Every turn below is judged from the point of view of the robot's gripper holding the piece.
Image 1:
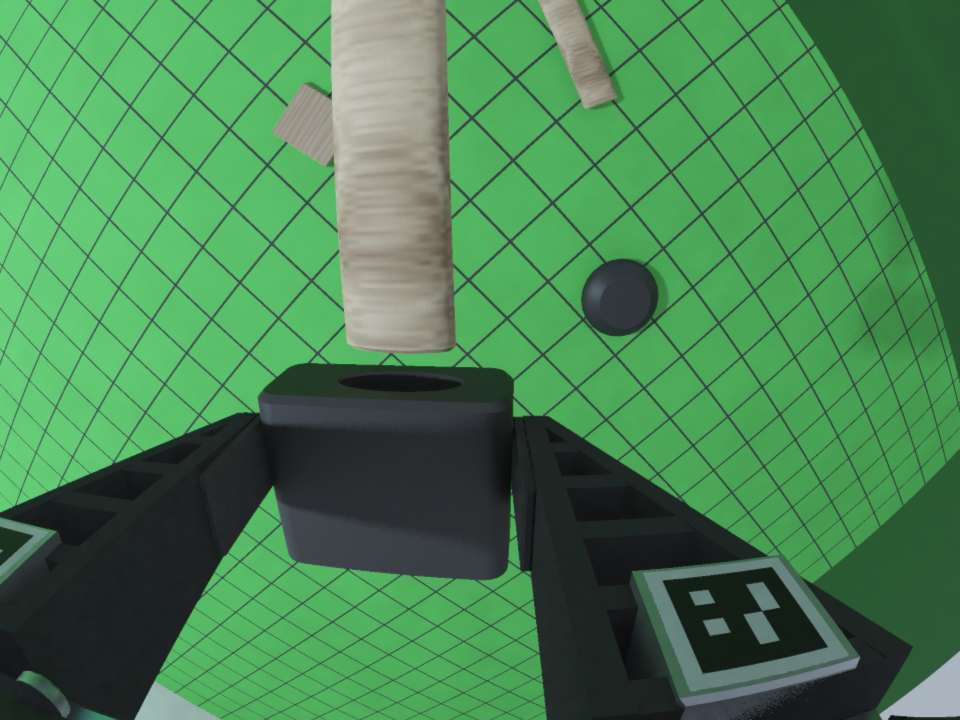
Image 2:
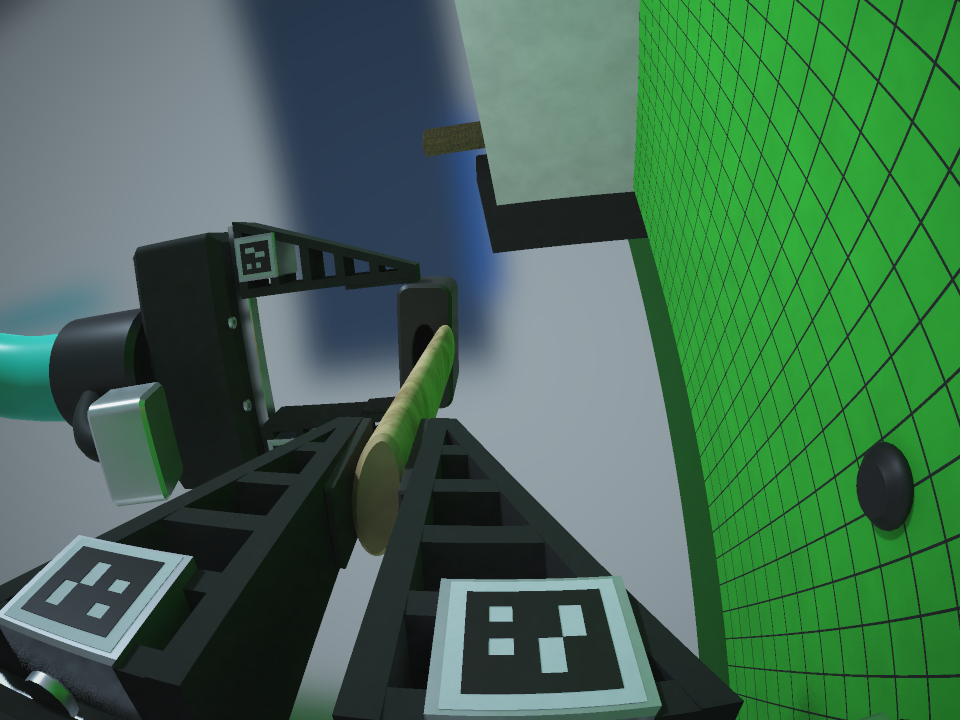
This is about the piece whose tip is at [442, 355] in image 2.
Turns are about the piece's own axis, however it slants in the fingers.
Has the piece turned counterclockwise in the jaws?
no
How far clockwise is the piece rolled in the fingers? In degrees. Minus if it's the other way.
9
